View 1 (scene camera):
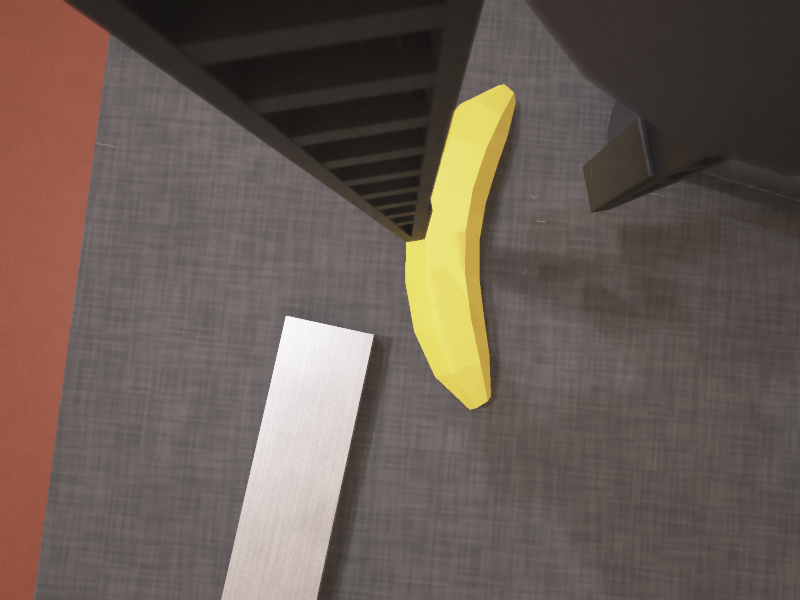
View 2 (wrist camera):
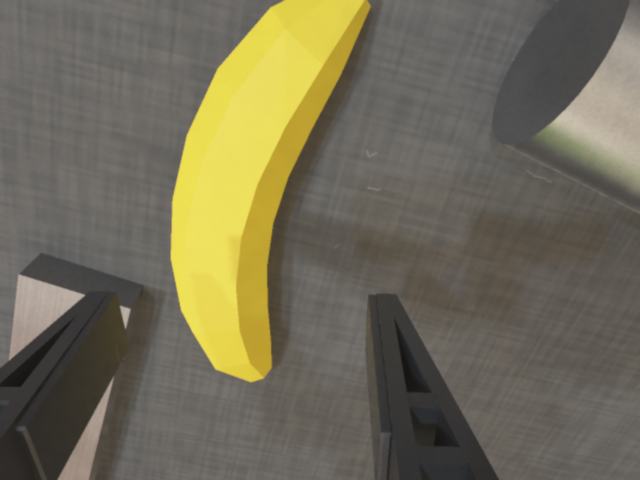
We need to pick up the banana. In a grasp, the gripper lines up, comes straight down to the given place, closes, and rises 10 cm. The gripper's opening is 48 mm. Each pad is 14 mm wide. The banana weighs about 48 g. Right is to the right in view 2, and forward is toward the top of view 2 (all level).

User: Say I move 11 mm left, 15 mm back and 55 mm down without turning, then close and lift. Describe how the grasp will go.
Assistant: It's held firmly, and lifts cleanly.

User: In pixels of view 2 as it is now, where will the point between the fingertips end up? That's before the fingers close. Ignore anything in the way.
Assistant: (241, 248)

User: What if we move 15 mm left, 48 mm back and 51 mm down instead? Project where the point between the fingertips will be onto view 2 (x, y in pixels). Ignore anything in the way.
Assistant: (232, 344)

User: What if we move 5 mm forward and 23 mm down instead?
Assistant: (258, 243)

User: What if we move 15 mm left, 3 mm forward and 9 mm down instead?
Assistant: (178, 285)

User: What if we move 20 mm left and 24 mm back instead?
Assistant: (159, 405)

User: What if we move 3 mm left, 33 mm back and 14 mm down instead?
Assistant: (251, 394)

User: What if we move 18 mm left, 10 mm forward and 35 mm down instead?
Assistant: (192, 200)

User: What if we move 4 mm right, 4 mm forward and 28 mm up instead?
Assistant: (236, 418)
